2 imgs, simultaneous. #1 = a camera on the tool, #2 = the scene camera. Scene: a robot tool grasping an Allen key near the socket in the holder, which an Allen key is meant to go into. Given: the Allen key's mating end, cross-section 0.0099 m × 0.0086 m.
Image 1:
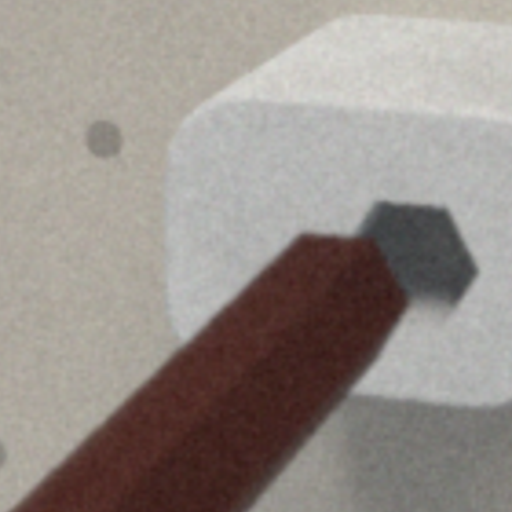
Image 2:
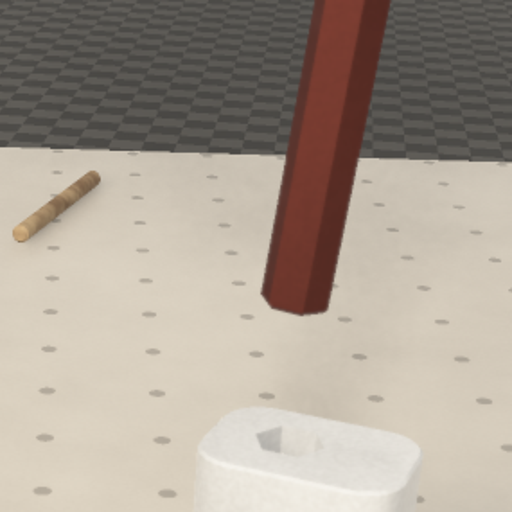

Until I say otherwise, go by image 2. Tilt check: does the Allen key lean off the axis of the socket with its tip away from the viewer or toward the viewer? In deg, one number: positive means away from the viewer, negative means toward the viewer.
-3.9

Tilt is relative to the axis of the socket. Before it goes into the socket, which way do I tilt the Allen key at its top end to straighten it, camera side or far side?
Camera side

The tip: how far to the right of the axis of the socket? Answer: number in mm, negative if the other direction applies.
-1.2

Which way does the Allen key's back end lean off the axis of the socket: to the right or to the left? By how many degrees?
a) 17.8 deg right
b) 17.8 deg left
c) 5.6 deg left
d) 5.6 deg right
d

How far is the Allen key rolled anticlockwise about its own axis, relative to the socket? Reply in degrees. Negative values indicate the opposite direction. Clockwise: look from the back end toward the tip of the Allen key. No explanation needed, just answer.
1.7

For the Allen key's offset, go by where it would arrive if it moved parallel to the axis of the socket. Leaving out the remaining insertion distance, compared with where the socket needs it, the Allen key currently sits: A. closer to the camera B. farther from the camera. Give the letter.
A

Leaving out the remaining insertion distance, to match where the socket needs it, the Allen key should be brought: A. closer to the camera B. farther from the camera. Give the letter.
B
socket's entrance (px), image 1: [408, 265]
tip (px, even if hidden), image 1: [341, 294]
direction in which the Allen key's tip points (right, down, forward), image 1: [0.32, -0.42, 0.85]
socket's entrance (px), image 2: [289, 441]
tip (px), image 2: [293, 306]
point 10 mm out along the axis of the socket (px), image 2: [295, 378]
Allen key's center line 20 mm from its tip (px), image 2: [320, 164]
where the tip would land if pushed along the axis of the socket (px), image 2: [280, 450]
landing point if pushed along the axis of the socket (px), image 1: [413, 218]
